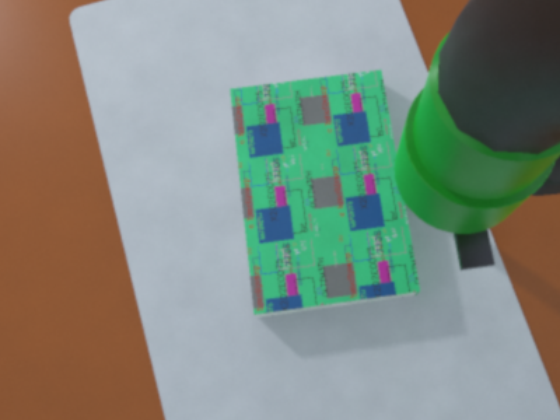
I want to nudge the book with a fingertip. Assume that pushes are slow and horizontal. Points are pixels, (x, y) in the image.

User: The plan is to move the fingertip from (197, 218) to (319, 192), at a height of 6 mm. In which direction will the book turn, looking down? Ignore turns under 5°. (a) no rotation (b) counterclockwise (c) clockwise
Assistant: a
